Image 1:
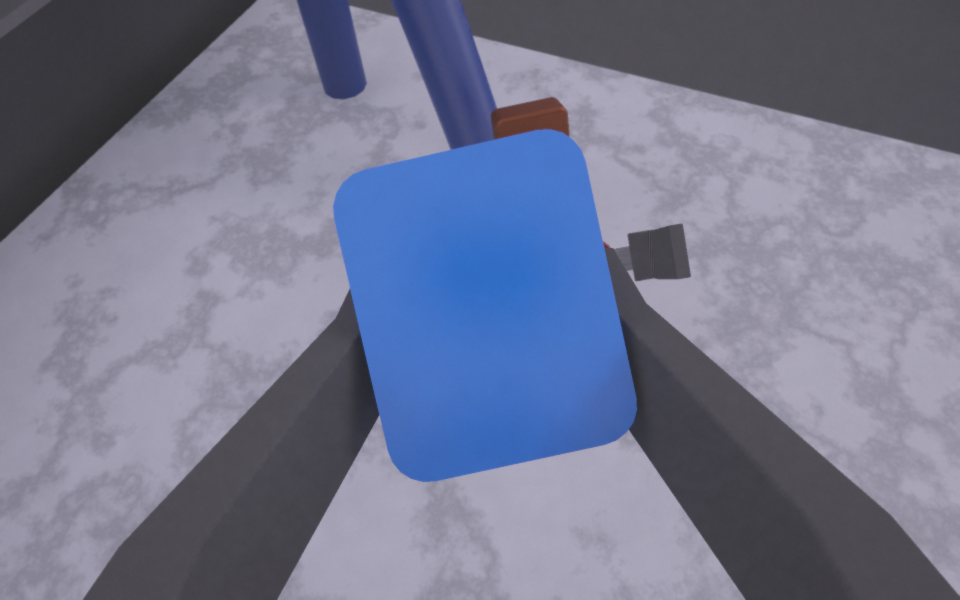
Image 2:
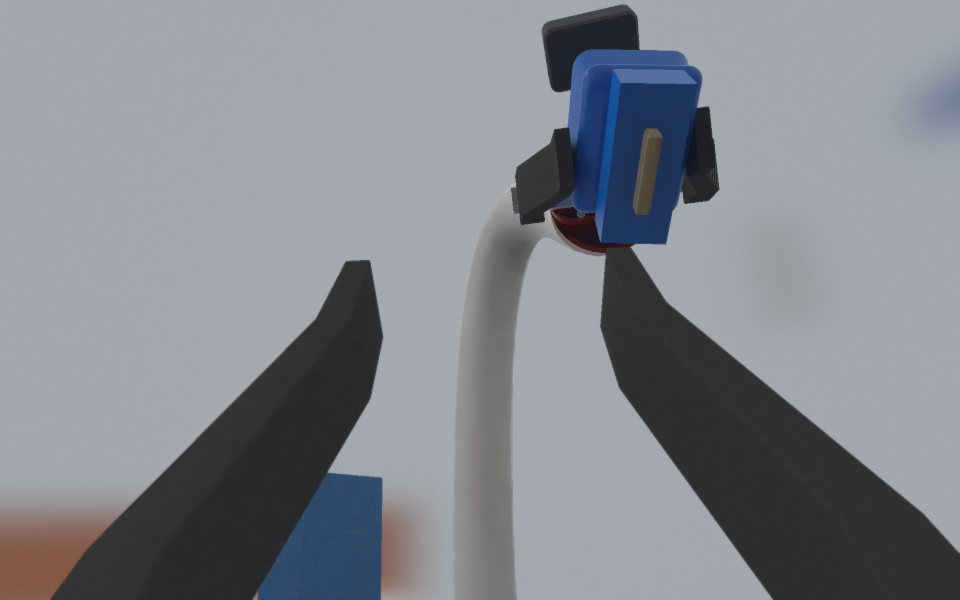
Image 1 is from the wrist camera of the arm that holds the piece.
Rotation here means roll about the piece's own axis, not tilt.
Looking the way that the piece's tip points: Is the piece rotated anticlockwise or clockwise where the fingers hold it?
anticlockwise

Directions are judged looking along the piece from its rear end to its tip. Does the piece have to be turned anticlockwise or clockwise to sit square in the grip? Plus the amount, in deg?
10 degrees clockwise

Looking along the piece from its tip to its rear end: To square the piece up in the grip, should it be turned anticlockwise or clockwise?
anticlockwise

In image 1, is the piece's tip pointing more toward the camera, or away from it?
away

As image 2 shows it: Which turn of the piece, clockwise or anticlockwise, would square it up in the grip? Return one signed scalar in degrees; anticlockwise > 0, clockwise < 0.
10
